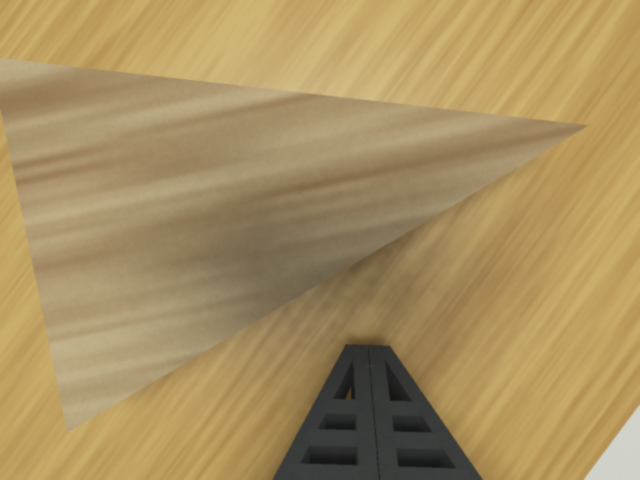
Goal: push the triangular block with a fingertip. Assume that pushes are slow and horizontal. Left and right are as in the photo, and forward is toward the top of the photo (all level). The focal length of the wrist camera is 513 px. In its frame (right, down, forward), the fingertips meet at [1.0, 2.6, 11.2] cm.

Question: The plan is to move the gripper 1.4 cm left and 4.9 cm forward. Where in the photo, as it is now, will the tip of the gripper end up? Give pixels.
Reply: [300, 133]

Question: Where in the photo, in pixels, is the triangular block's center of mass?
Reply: [227, 209]

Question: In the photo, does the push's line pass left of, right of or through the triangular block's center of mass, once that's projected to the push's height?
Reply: Right of it

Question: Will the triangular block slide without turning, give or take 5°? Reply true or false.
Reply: false

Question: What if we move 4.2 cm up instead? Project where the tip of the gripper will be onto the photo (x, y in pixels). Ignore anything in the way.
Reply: [391, 426]

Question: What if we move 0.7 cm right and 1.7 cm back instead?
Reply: [399, 436]

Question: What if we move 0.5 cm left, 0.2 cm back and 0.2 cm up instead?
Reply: [345, 369]
